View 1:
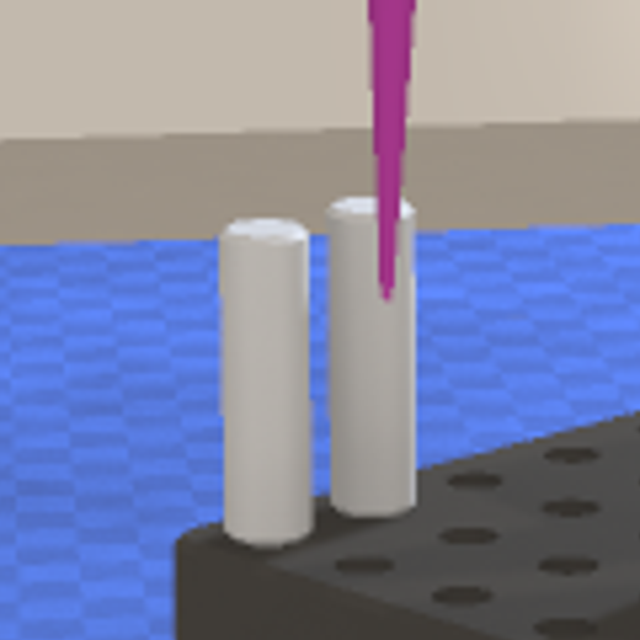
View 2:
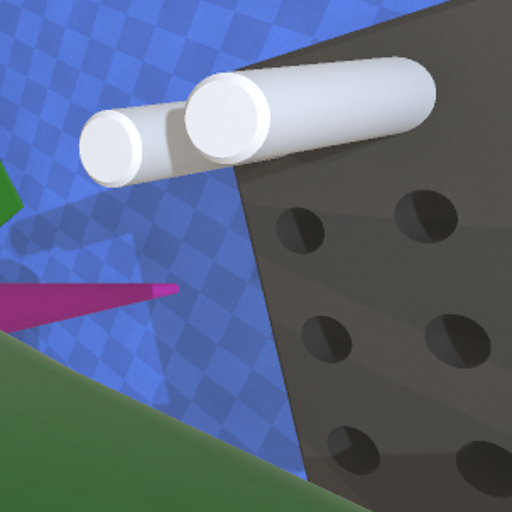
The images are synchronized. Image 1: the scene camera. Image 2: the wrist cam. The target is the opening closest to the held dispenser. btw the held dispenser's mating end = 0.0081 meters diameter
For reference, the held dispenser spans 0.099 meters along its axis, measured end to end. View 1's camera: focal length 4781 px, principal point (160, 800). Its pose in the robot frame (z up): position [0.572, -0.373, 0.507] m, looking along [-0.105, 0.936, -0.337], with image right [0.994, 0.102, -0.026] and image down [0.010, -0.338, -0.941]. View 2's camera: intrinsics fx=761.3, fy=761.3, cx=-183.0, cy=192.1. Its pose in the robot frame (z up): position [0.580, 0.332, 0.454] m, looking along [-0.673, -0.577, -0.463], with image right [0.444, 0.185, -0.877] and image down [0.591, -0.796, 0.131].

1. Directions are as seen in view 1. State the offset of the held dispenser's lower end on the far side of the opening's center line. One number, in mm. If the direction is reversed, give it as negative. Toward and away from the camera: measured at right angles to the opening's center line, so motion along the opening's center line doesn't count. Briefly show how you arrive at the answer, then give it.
View 1: tip at (386, 299), opening at (363, 565)
View 2: tip at (174, 288), opening at (299, 230)
Let g be the gap along the axis, d the offset away from view 1's camera, and s the offset to the right in view 1
s ≈ 3.5 mm
In view 1 it looks 36.0 mm out along the axis: 0.96 g + 0.29 d = 36.0
In view 2 it looks 18.9 mm out along the axis: 0.52 g - 0.66 d - 0.54 s = 18.9
Solving: g = 38.0 mm, d = -1.6 mm
Answer: -1.6
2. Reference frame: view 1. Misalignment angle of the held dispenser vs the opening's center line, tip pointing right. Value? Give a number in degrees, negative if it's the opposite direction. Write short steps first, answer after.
Tip at (386, 299)
30 mm back along its center line: (390, 76)
If it were straight, that would be at (384, 80)
The difference has a component of 6.6 px right
At about 7.45 px/mm, that's 6.6 / 7.45 = 0.9 mm
Its back end leans asin(0.9 / 30) = 2° that way, so its tip points left
Answer: -2
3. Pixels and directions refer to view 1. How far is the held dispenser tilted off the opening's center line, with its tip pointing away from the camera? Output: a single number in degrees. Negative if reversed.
-11
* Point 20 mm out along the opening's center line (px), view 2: (231, 248)
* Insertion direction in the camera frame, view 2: [0.88, -0.13, 0.46]
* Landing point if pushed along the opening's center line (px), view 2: (313, 248)
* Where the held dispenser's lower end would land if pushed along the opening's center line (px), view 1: (389, 568)
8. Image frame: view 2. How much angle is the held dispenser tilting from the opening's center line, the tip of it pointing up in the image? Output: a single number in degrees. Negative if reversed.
-5
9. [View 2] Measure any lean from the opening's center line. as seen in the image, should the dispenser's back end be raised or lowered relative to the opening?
it should be lowered.
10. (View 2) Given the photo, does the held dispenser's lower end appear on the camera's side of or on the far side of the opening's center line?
Camera's side
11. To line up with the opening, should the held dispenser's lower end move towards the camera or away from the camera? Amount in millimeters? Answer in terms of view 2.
Away, 1.0 mm
